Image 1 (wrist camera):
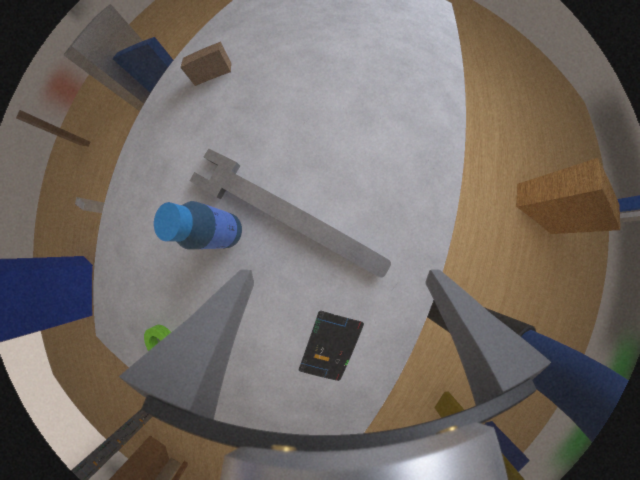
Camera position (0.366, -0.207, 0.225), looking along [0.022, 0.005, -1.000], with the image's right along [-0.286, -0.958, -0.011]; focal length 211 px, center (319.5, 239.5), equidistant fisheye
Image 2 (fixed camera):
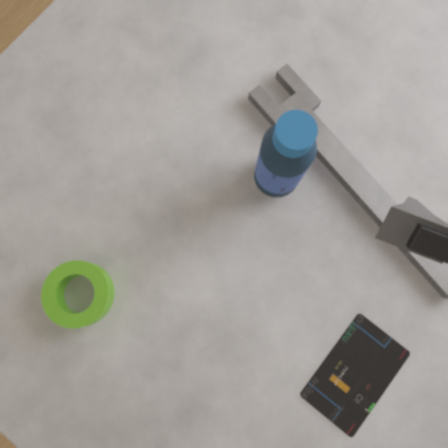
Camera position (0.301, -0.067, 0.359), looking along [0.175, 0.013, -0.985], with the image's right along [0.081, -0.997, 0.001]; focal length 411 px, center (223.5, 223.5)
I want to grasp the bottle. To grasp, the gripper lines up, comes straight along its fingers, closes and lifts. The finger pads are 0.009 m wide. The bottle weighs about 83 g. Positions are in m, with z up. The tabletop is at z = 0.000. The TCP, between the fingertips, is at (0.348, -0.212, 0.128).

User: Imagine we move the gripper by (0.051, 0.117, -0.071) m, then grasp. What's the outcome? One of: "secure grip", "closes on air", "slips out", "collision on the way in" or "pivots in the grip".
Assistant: slips out
